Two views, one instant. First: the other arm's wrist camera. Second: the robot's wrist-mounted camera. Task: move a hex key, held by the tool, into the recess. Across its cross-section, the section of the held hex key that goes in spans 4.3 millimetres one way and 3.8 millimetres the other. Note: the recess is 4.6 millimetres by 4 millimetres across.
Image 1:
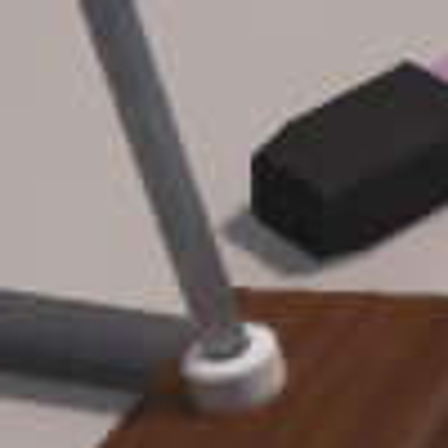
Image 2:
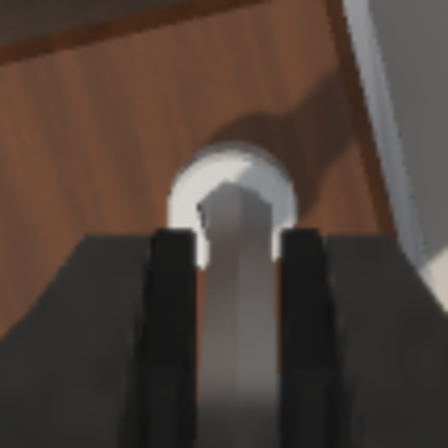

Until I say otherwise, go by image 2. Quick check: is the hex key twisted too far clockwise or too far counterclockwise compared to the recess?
clockwise
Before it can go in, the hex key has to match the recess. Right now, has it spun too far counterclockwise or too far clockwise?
clockwise
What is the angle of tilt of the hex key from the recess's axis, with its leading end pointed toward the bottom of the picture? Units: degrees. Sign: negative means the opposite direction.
0.0
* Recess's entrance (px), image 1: (227, 347)
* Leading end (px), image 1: (224, 343)
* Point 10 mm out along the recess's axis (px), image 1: (190, 243)
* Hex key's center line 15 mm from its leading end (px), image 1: (169, 185)
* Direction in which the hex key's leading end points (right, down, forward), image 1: [0.29, 0.84, 0.46]
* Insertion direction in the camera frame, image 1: [0.29, 0.84, 0.46]
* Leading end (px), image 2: (240, 220)
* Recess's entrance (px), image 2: (232, 215)
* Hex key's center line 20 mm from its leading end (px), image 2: (239, 298)
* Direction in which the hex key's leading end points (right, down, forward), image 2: [0.00, -0.28, 0.96]
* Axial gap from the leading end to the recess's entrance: 0.1 mm
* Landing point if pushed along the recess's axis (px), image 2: (240, 219)
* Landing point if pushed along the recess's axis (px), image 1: (225, 344)
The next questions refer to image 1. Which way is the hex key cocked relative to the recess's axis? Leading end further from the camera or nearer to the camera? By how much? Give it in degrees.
0.0°
